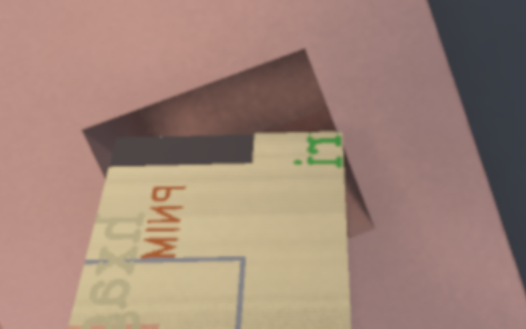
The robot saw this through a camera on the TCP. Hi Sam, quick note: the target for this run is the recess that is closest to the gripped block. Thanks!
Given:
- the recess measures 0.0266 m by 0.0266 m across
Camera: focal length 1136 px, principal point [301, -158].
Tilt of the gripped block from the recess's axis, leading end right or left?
Right

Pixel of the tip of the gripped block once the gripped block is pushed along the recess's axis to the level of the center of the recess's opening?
[230, 177]

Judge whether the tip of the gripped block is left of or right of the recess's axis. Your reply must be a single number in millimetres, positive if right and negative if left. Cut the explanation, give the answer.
-0.3

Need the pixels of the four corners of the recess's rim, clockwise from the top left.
[80, 129], [305, 47], [375, 228], [166, 305]

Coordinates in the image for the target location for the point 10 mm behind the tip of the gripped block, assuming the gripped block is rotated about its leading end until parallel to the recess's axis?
[242, 286]

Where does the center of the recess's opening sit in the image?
[233, 181]

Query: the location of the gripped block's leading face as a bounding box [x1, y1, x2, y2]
[122, 133, 341, 305]

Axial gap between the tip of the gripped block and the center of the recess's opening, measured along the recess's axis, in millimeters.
8.0 mm

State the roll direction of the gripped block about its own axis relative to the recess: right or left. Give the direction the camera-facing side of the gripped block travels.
Right

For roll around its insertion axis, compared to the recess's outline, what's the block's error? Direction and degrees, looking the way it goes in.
Clockwise 17°

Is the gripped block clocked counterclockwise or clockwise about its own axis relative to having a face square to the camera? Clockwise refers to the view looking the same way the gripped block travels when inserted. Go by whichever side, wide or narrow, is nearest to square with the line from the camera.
Counterclockwise

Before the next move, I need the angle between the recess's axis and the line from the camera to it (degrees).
36

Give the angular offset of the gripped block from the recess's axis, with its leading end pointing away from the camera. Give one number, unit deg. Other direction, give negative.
-2

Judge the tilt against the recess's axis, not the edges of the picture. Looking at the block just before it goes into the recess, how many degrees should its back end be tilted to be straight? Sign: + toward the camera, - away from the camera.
+2°

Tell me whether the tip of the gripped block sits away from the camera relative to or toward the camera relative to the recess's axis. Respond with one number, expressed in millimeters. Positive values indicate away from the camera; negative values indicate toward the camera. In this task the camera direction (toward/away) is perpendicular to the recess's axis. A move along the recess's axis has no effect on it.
-0.5

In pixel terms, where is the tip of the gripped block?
[235, 222]

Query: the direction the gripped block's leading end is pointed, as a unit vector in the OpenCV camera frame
[0.01, -0.37, 0.93]
